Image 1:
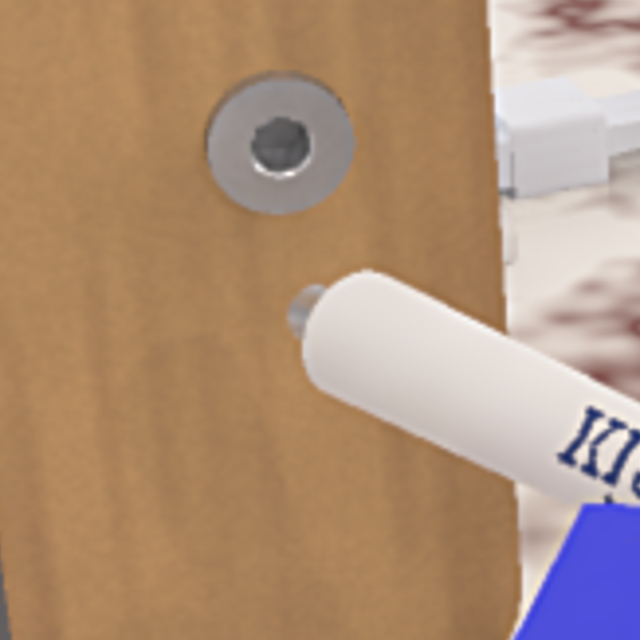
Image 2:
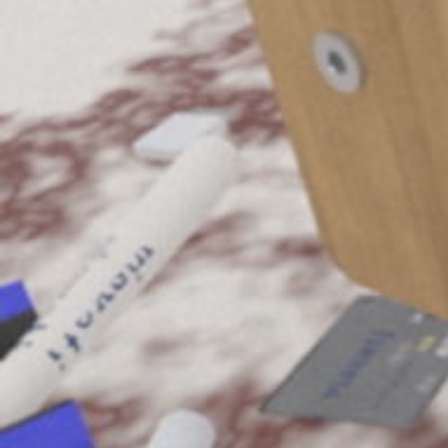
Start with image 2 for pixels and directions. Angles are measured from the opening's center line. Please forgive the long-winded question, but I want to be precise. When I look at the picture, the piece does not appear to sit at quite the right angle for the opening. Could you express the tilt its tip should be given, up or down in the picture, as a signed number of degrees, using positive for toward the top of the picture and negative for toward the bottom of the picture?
-13°
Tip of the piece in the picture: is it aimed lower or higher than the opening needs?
higher
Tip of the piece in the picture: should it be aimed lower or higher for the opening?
lower
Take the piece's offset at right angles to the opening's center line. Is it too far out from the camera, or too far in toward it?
Too far out from the camera, 2.7 mm.
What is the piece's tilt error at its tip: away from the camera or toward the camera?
The tip is off by 26° away from the camera.
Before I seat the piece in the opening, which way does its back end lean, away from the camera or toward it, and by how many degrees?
Toward the camera, by 26 degrees.
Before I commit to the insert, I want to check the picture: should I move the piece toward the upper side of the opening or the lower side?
Move it toward the upper side in the picture.
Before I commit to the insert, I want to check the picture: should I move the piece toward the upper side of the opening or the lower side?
Move it toward the upper side in the picture.
